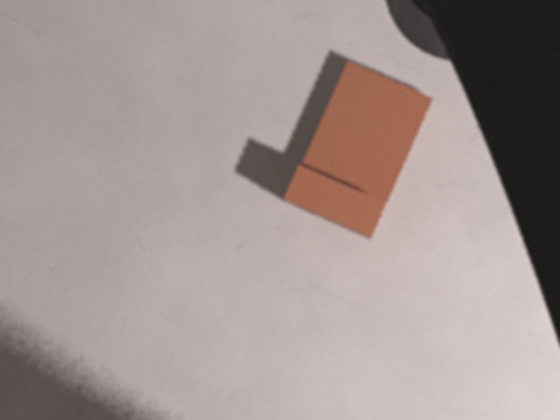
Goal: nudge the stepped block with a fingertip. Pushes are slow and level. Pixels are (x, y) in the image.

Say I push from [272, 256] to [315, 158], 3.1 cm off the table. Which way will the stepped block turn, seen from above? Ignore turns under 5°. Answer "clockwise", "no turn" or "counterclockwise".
clockwise
